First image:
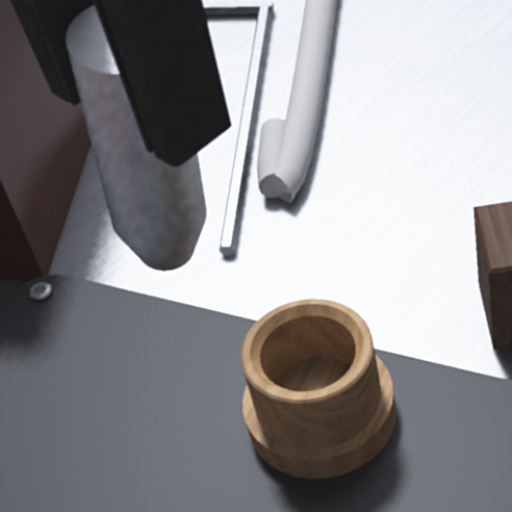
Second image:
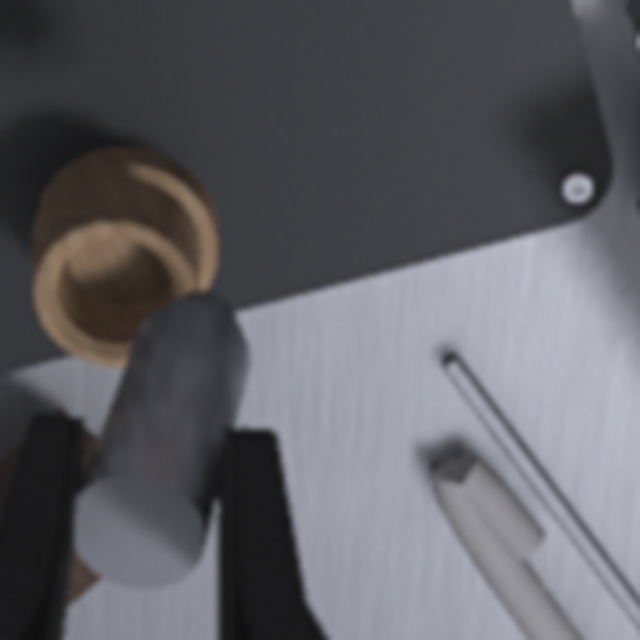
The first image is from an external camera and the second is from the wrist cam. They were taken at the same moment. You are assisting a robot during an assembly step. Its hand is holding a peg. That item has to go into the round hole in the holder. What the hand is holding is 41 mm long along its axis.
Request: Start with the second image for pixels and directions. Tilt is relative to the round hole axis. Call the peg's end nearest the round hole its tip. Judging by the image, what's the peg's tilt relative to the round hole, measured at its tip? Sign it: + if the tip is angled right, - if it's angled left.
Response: 6°
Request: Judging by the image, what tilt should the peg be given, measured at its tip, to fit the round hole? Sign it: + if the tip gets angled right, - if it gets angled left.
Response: -6°
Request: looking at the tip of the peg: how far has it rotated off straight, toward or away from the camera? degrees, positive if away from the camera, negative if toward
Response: -2°
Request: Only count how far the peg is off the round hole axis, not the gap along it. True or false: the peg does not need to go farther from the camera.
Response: False
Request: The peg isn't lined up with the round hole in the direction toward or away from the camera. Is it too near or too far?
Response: Too near
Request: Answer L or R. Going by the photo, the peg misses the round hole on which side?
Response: R
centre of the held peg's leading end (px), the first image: (166,250)
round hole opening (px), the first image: (306,347)
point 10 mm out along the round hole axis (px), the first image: (297,308)
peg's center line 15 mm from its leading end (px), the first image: (152,181)
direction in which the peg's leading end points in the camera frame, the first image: [-0.09, 0.58, 0.81]
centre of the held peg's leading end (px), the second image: (202,320)
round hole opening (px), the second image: (114,296)
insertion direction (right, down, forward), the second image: [0.08, -0.42, 0.90]
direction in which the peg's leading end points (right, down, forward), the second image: [0.18, -0.44, 0.88]
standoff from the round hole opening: 25.8 mm
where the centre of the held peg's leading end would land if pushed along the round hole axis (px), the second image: (213,222)
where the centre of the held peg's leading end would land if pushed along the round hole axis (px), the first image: (202,357)
